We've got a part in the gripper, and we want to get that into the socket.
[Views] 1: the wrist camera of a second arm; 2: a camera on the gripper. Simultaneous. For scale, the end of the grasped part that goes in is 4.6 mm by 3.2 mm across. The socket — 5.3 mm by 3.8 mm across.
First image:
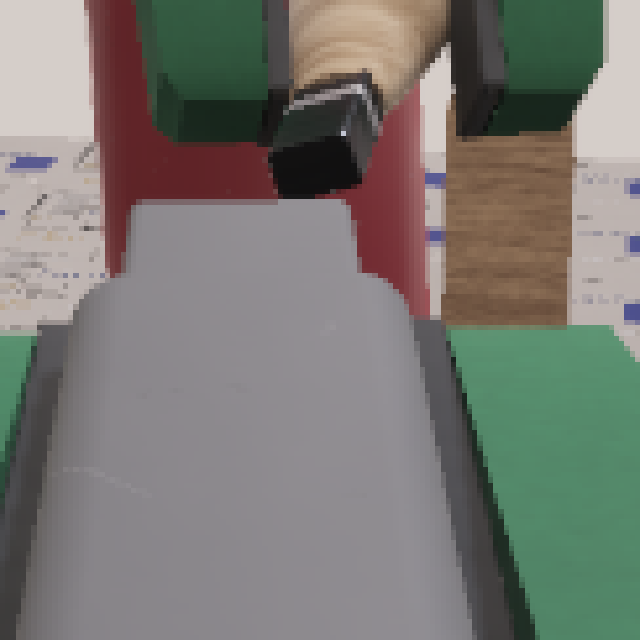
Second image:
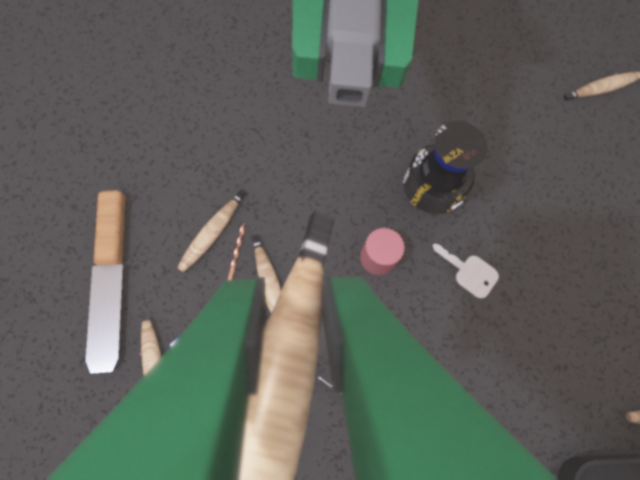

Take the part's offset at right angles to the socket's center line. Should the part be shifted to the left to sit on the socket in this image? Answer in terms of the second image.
No

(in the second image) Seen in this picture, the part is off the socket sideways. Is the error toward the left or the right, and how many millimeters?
Toward the left, 4.0 mm

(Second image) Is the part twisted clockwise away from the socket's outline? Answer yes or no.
Yes

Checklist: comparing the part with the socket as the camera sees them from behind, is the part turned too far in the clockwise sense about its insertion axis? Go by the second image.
Yes

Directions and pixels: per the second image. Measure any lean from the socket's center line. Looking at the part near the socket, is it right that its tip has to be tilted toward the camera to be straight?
Yes

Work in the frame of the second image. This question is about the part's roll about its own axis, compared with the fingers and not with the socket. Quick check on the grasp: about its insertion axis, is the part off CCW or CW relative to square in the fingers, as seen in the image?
CW

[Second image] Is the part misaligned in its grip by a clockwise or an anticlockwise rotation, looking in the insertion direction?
Clockwise

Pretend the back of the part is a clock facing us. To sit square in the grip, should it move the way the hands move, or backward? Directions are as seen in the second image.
It should move backward, 19°.

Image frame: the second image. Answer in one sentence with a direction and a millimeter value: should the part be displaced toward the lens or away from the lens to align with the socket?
It should be displaced 3.6 mm toward the lens.

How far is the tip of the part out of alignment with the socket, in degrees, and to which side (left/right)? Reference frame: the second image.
9 degrees, right
